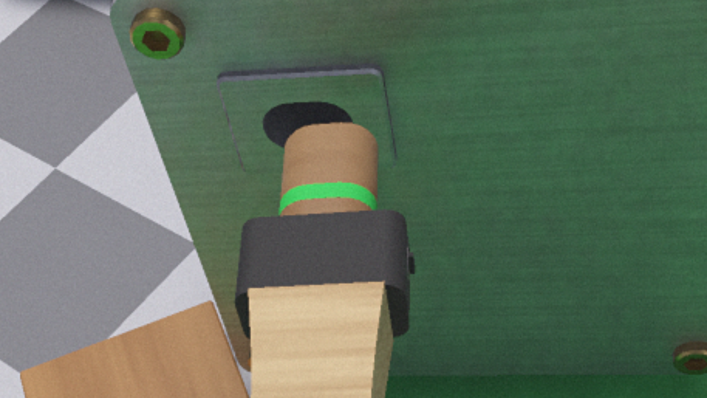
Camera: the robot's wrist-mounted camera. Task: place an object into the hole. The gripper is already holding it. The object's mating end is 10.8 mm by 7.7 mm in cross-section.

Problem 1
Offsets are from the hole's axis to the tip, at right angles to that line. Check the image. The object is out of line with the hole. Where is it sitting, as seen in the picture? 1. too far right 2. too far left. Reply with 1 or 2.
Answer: 1

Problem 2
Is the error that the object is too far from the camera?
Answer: No

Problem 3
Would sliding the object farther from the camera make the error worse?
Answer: No

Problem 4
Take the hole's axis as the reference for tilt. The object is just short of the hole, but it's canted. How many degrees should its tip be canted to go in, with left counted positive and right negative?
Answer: -3°

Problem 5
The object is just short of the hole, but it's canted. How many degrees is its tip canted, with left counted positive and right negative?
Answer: +3°

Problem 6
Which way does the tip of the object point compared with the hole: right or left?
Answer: Left
